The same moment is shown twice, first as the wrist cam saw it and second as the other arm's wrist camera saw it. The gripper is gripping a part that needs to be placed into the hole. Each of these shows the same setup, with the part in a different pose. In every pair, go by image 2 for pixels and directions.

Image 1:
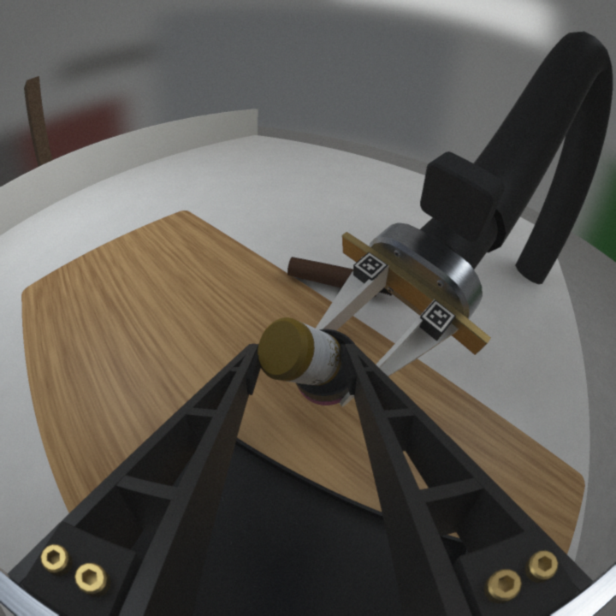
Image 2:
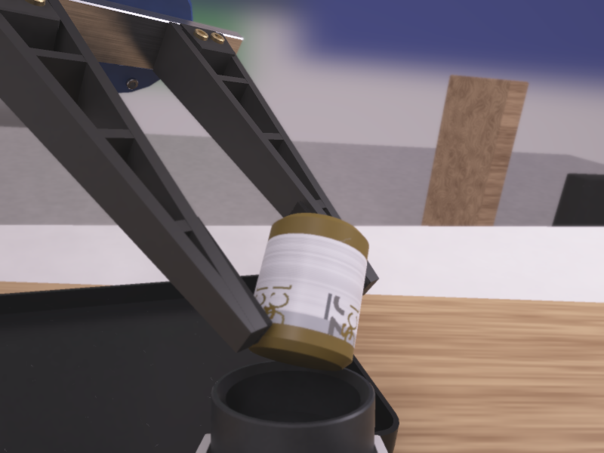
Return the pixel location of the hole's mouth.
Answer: (293, 386)

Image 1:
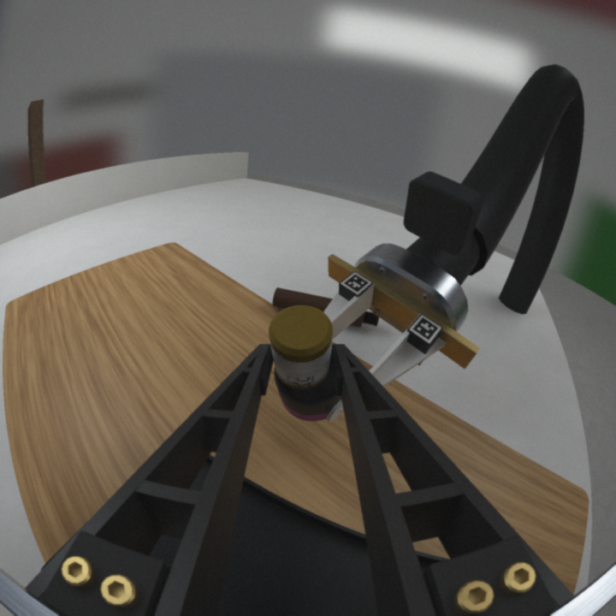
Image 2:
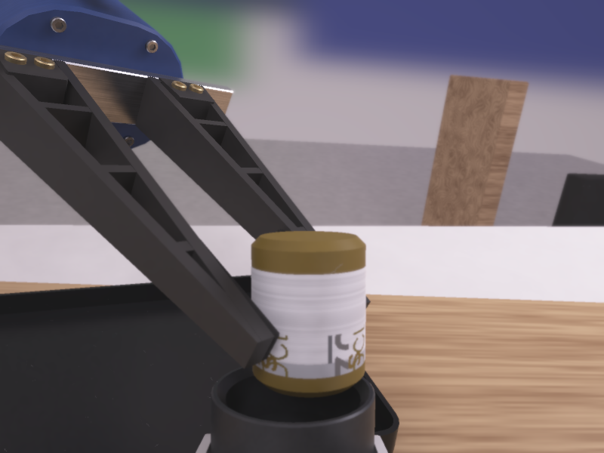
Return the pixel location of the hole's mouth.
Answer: (293, 386)

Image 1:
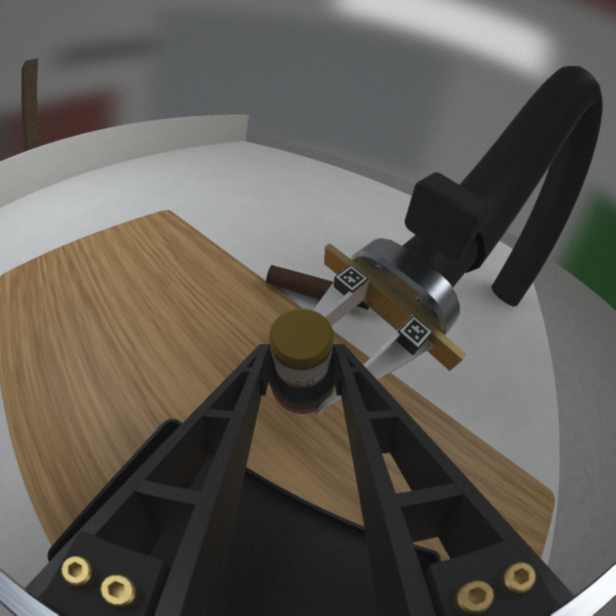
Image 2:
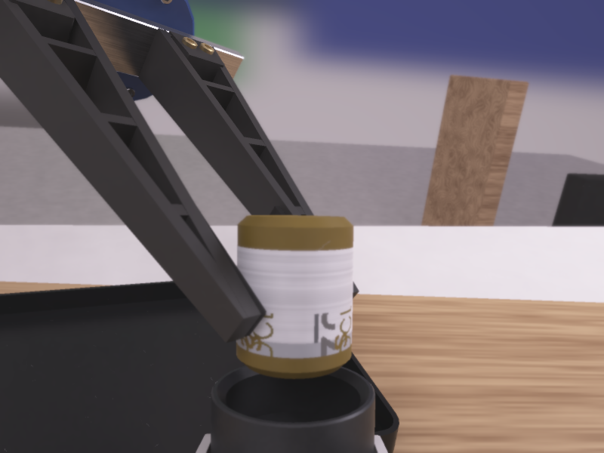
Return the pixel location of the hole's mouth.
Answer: (293, 386)
